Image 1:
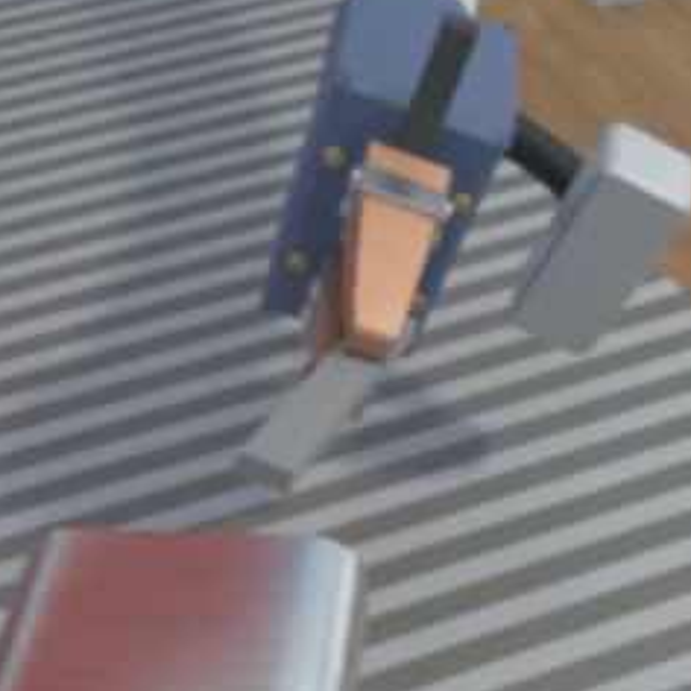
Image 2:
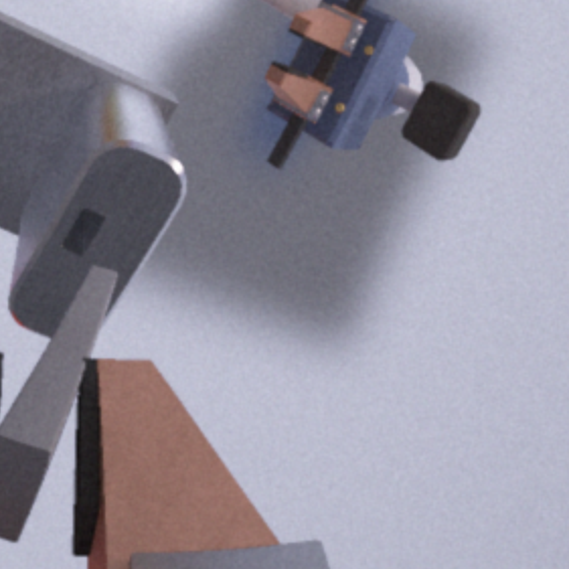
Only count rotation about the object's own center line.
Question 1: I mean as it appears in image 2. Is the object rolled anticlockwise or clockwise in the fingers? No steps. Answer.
clockwise

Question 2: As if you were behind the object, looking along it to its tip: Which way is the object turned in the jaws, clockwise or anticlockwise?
clockwise

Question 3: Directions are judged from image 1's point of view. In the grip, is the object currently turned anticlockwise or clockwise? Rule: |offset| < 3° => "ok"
anticlockwise

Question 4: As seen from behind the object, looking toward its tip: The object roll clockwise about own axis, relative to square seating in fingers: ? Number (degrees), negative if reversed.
11
